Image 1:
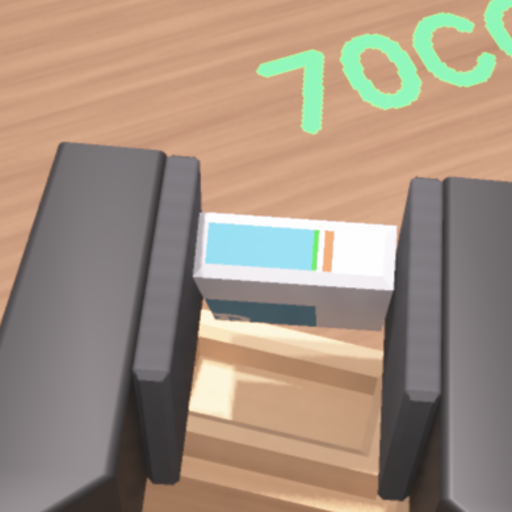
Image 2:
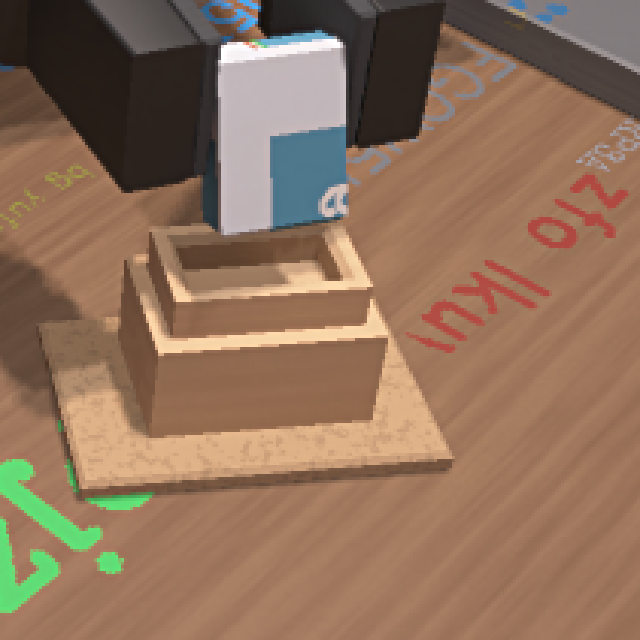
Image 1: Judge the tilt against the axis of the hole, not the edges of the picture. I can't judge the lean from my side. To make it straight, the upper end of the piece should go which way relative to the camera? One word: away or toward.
away
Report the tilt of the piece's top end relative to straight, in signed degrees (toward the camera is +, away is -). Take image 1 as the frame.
+20°
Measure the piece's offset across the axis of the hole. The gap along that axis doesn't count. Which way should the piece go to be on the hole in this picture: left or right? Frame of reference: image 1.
left
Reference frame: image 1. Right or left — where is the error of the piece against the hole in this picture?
Right
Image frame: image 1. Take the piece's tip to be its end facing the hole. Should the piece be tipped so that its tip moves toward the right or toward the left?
Its tip should move toward the left.
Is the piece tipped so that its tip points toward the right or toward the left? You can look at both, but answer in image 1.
Its tip points toward the right.
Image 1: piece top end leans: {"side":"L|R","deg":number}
{"side":"L","deg":2}
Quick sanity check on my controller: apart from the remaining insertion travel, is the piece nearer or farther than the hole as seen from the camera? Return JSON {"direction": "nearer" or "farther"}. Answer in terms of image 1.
{"direction": "farther"}
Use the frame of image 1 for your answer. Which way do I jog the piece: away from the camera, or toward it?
toward
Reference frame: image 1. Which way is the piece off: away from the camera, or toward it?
away
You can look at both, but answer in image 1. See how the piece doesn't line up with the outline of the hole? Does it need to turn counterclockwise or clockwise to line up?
clockwise
